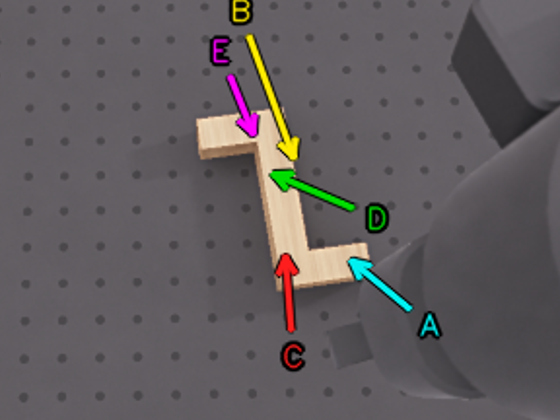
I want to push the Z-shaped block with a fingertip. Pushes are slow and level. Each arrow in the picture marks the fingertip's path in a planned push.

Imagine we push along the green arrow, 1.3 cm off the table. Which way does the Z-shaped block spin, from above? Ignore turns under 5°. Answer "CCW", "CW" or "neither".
CCW
